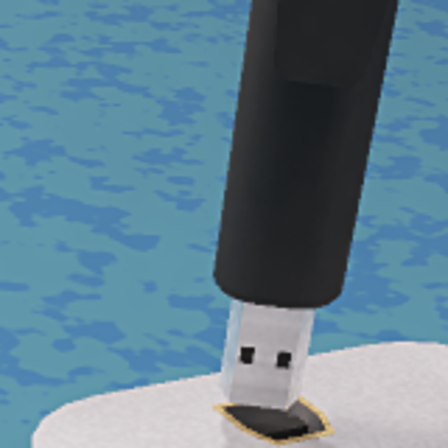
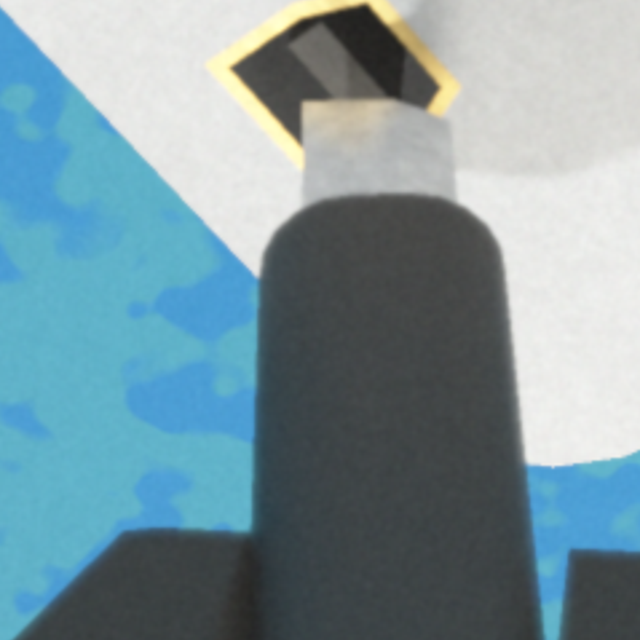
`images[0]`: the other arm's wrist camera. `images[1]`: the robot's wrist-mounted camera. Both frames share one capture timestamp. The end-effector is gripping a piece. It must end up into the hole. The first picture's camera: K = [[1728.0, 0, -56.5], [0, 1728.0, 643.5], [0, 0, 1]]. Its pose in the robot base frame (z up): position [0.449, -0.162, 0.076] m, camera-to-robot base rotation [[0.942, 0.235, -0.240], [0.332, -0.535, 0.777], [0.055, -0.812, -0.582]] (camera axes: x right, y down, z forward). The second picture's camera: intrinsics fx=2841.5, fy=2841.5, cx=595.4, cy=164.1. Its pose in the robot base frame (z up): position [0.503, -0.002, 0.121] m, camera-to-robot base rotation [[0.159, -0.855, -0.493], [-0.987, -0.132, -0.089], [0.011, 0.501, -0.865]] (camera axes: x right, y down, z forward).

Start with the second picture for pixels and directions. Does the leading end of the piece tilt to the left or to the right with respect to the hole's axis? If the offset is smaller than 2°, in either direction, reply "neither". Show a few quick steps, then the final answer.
Leading end at (378, 167)
30 mm back along its center line: (391, 540)
If it were straight, that would be at (337, 534)
The difference has a component of 54.7 px to the right
At about 24.41 px/mm, that's 54.7 / 24.41 = 2.2 mm
Its rear end leans asin(2.2 / 30) = 4° that way, so its leading end points to the left
=> left

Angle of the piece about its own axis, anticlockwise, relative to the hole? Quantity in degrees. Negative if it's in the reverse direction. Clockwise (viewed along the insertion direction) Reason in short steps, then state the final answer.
Across its leading end, its midline runs from (304, 168) to (450, 165)
Matched to the hole, that would run from (321, 206) to (435, 127)
So it's rolled about 38° clockwise
=> -38

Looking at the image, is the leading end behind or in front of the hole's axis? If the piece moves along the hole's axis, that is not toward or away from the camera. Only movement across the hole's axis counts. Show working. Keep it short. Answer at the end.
The second picture: leading end at (378, 167), hole at (343, 86)
The first picture: leading end at (259, 389), hole at (278, 418)
Let g be the gap along the axis, d the offset away from the second picture's camera, and s the offset to the right in the second picture
s ≈ 2.2 mm
In the second picture it looks 3.8 mm out along the axis: 0.48 g + 0.88 d - 0.01 s = 3.8
In the first picture it looks 2.5 mm out along the axis: 0.89 g + 0.04 d - 0.45 s = 2.5
Solving: g = 3.8 mm, d = 2.3 mm
=> behind

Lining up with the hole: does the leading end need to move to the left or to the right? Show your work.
Leading end at (378, 167), hole at (343, 86)
Gap along the axis ≈ 3.9 mm
Pushed straight in, it lands at (382, 129)
Its miss has a component of 44.0 px to the right
Scale that way ≈ 19.64 px/mm
Offset = 44.0 / 19.64 = 2.2 mm
=> left

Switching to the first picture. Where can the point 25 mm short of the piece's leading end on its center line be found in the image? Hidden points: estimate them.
(299, 151)

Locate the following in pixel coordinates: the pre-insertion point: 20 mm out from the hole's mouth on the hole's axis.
(313, 232)

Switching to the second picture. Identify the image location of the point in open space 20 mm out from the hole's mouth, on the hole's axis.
(313, 299)

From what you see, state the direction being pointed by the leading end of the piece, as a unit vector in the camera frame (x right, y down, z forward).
[-0.08, -0.51, 0.86]

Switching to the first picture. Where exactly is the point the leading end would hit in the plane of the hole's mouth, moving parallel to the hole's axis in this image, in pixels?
(253, 423)
